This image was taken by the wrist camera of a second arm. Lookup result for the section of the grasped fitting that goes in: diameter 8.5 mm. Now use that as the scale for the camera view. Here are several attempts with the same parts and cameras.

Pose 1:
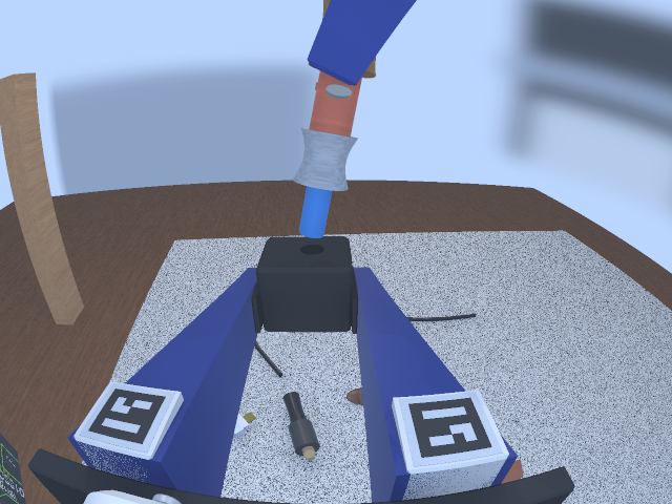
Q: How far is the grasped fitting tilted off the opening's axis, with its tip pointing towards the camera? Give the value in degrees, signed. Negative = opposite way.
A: 5

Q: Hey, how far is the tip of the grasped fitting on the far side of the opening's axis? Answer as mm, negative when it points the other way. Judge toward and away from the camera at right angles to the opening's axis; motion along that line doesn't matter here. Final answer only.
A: -6.3

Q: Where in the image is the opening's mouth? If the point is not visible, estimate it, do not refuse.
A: [312, 248]

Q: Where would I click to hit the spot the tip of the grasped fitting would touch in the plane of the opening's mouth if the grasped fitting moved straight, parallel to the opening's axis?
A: [312, 256]

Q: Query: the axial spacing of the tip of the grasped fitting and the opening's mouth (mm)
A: 8.8 mm

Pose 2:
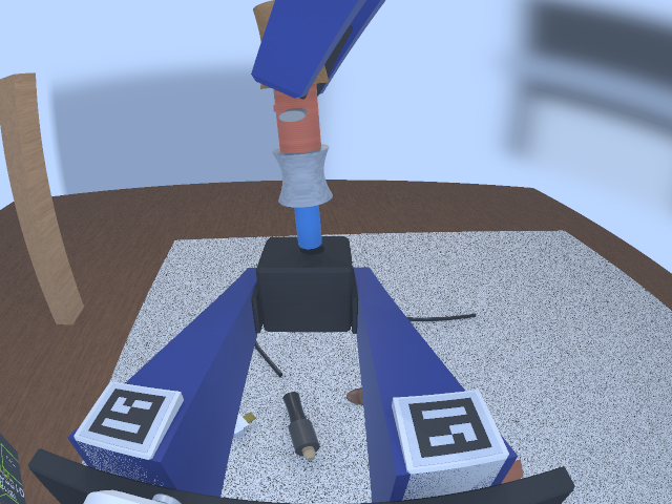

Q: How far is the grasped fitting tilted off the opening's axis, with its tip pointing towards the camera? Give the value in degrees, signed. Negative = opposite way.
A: -1

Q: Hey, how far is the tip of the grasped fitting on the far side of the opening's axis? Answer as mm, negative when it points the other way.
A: -1.8

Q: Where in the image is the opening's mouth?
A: [312, 248]

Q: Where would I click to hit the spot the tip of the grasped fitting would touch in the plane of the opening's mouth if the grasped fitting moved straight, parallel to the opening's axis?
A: [310, 251]

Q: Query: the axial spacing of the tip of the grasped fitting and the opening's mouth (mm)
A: 2.9 mm

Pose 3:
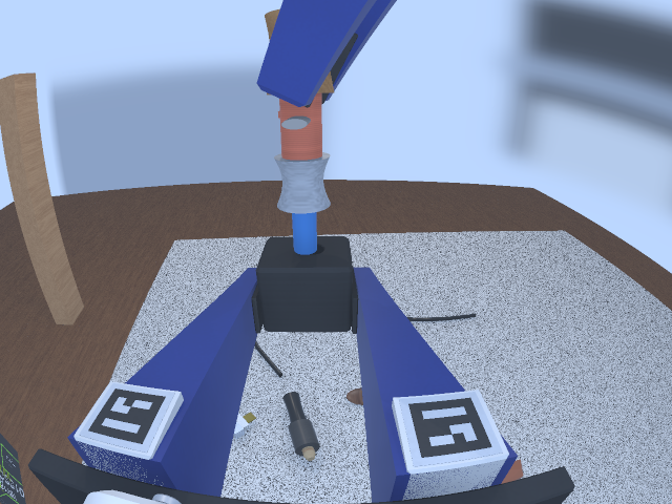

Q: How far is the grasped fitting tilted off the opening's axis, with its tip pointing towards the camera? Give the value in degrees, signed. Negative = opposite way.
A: 0

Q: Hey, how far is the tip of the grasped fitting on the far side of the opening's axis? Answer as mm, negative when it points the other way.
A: -0.8

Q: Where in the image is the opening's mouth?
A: [312, 248]

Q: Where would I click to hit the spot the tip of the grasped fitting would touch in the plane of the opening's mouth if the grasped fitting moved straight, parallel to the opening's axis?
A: [305, 250]

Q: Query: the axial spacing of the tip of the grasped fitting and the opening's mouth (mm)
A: 0.1 mm

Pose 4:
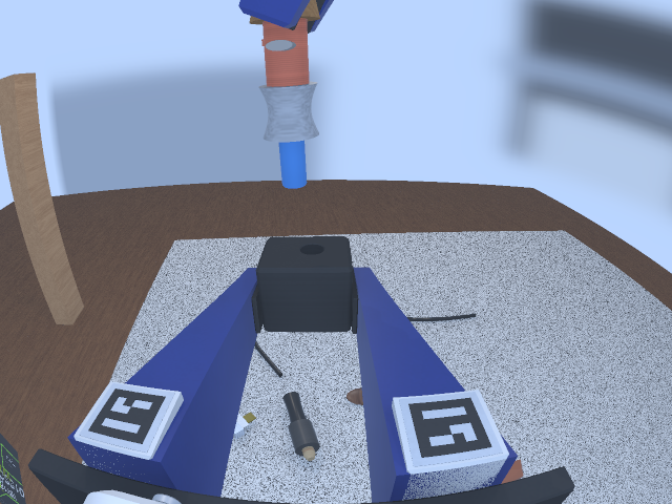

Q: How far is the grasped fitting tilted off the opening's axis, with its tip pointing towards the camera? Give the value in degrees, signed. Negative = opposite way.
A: -6

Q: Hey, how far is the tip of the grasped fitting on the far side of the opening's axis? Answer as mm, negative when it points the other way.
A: 2.3

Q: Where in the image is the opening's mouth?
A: [312, 248]

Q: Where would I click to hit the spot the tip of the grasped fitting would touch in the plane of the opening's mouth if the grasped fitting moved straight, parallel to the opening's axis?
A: [297, 246]

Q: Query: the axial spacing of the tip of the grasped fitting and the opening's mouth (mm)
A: 24.1 mm

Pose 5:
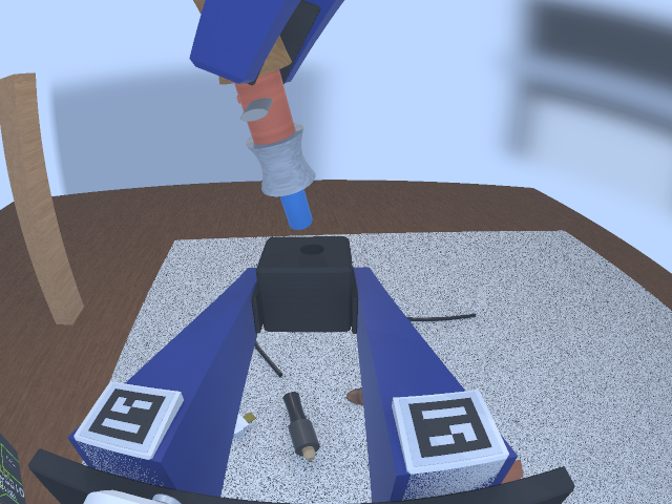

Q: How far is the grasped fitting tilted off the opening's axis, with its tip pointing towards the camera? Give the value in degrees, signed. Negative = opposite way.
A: -13

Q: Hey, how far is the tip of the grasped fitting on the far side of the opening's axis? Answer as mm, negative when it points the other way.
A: 1.1

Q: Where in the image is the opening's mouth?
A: [312, 248]

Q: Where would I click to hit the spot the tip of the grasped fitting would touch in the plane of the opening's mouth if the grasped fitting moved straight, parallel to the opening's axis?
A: [302, 247]

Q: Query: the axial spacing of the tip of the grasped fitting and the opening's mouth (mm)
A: 10.0 mm

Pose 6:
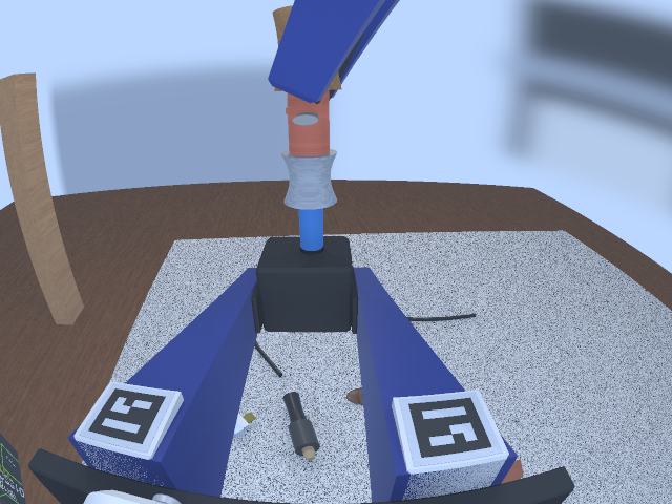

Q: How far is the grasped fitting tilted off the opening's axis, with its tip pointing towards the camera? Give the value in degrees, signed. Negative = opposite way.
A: 0

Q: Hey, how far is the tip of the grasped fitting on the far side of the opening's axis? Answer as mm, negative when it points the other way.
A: 0.0

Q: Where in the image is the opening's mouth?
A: [312, 248]

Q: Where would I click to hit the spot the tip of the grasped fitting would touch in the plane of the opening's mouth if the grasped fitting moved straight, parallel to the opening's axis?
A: [312, 248]

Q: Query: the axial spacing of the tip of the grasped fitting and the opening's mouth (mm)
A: 1.1 mm
